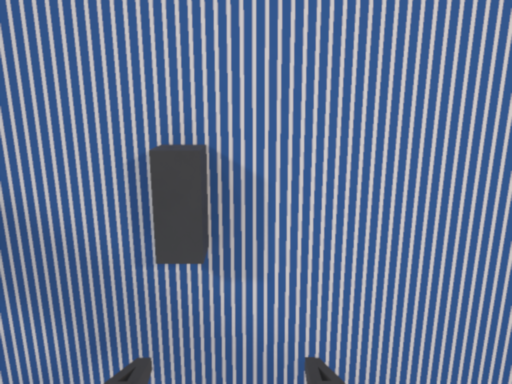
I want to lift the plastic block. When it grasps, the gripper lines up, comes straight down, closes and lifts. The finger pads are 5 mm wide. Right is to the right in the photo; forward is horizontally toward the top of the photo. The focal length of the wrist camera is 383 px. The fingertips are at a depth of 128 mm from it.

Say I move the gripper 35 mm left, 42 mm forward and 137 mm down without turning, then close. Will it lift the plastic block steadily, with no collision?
Yes

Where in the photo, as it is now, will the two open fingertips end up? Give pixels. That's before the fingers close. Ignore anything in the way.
[151, 168] and [228, 168]

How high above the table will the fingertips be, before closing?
11 mm

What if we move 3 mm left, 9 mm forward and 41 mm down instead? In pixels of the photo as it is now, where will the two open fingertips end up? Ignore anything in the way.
[167, 282] and [286, 281]

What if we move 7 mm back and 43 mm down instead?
[178, 311] and [292, 311]

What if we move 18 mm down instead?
[164, 331] and [299, 331]
